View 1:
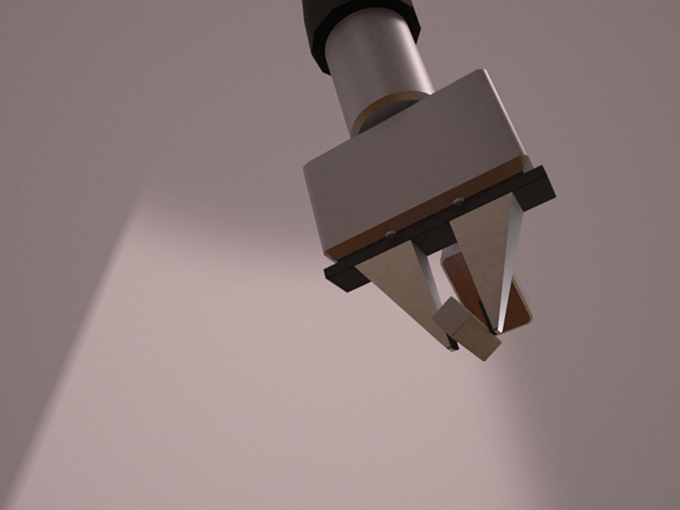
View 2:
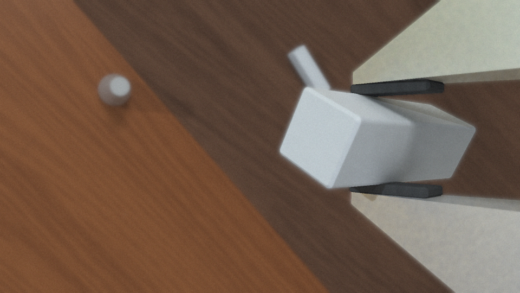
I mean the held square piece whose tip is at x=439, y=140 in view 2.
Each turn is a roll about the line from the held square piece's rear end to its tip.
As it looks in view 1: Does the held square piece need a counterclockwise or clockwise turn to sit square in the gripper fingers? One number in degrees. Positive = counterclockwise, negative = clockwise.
-26.9
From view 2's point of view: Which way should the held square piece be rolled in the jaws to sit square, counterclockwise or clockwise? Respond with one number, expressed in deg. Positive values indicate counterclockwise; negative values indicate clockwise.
26.9
